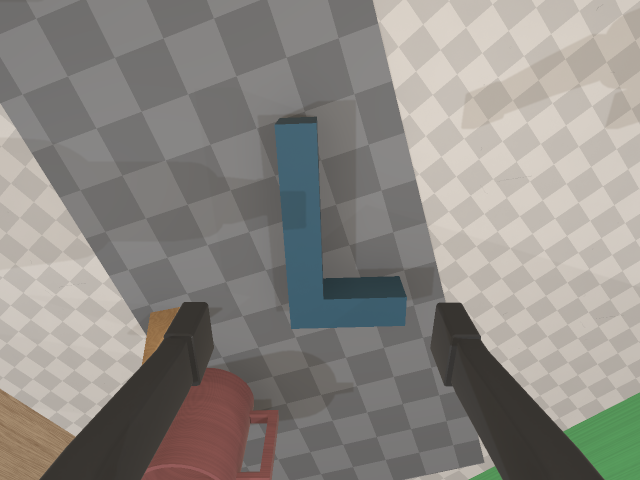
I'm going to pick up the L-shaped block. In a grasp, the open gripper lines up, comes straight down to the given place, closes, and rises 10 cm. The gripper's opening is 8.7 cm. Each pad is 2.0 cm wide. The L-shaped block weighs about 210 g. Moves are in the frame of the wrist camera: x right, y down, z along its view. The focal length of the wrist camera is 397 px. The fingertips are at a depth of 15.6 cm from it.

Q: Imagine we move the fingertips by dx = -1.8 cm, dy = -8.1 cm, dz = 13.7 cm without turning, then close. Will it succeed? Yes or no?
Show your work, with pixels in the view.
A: Open fingertips: [237, 176] and [355, 176]
Their height above the table: 2.2 cm
Way in: clear.
The fingers overlap it by 1.3 cm from their tips.
Width at the pads: 2.8 cm
Once gripped, the pads press on it head-on.
Weight: about 210 g
Center of mass: [321, 251], 6.6 cm horizontally from the middle of where it's gripped
The pads can hold that.
Answer: Yes
